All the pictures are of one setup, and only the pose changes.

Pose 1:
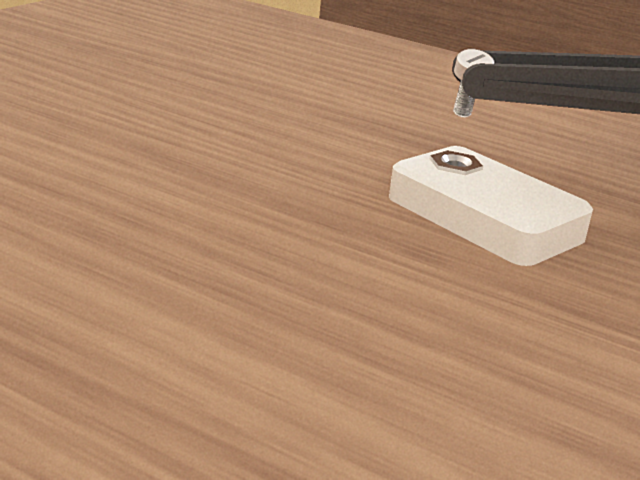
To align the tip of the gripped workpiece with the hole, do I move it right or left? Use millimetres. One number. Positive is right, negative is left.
1.1

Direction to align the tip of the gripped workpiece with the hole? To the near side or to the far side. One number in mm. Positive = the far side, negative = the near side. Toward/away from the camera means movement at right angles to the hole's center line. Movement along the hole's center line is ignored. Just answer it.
-1.4

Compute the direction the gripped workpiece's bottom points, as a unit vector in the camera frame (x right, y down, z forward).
[-0.11, 0.72, 0.68]

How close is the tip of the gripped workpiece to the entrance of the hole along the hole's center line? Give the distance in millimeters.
21.5 mm

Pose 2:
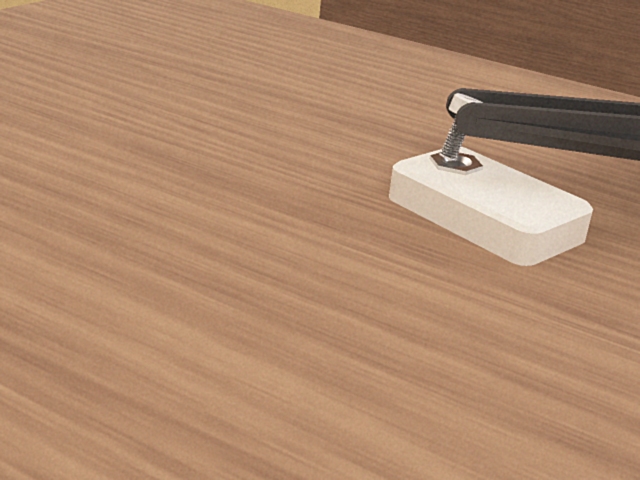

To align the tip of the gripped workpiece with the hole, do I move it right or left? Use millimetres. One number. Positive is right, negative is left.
4.1

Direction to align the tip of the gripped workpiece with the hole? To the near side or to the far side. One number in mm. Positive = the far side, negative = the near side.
1.1

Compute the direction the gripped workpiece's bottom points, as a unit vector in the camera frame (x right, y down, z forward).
[-0.35, 0.89, 0.29]

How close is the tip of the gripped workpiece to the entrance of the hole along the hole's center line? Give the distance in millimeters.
1.2 mm

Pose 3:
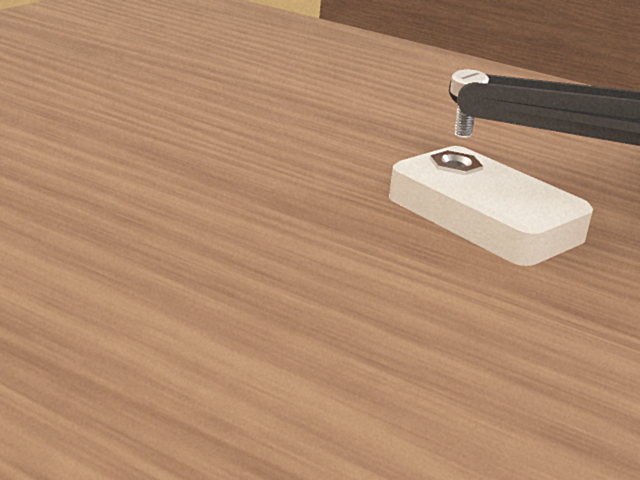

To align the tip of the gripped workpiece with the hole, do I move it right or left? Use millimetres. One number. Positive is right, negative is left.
-0.9

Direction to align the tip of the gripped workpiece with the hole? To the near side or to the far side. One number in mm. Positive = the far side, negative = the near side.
-3.6

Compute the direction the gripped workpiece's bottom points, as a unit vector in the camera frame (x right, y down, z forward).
[-0.03, 0.85, 0.53]

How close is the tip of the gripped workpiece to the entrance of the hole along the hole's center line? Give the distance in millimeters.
11.2 mm
